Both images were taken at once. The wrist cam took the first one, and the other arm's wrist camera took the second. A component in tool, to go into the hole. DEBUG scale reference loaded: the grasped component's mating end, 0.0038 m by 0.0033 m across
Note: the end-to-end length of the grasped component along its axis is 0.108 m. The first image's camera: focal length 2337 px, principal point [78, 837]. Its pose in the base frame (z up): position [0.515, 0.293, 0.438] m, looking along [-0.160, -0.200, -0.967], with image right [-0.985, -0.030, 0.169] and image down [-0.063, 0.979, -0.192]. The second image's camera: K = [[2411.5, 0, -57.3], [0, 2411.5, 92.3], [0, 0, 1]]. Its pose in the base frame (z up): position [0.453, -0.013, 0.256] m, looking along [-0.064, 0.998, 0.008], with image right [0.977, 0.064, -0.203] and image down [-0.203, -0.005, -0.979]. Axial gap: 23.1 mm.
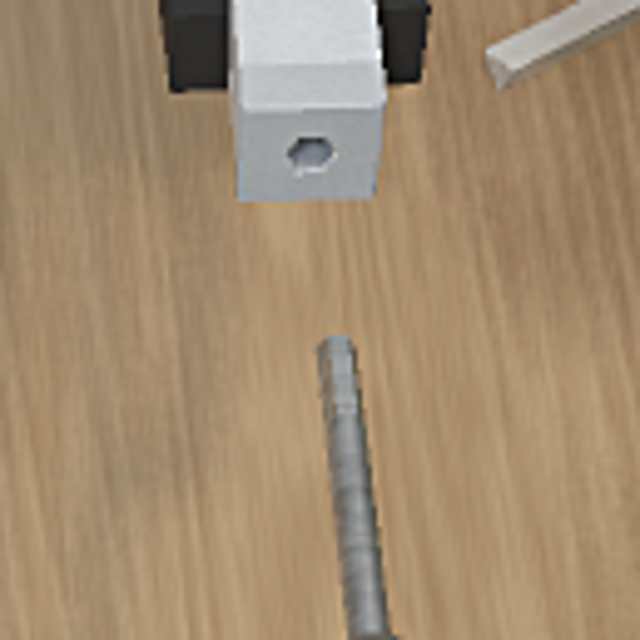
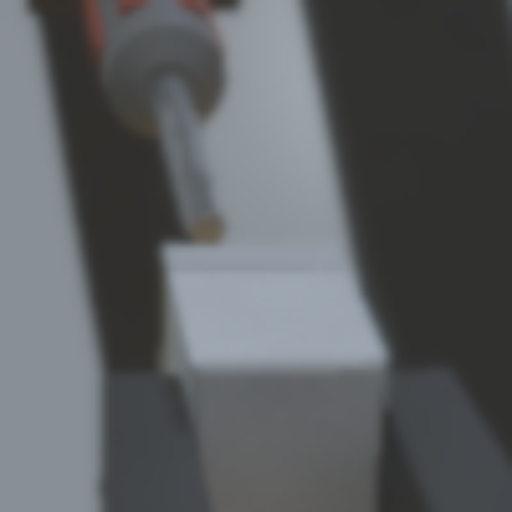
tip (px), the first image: [335, 346]
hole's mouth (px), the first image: [310, 155]
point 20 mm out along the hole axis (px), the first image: [325, 313]
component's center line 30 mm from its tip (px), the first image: [365, 601]
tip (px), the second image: [207, 231]
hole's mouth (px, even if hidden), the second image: [247, 319]
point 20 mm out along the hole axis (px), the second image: [220, 232]
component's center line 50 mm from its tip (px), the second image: [157, 46]
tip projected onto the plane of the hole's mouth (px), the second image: [237, 330]
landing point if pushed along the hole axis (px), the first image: [318, 163]

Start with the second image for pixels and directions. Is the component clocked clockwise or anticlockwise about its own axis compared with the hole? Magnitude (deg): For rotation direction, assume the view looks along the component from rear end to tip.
Can't tell exactly from this view: probably between 25° clockwise and 3° anticlockwise. A closer look or another angle would help.

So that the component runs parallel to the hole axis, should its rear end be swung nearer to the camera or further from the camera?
further

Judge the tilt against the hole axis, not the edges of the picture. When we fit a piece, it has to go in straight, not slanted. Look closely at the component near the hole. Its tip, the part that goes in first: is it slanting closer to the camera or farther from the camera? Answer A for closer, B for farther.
B

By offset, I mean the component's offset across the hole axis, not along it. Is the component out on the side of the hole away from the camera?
Yes

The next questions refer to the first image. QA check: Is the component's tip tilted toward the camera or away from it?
The tip is tilted 3° away from the camera.

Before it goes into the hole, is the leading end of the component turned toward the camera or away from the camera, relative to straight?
away
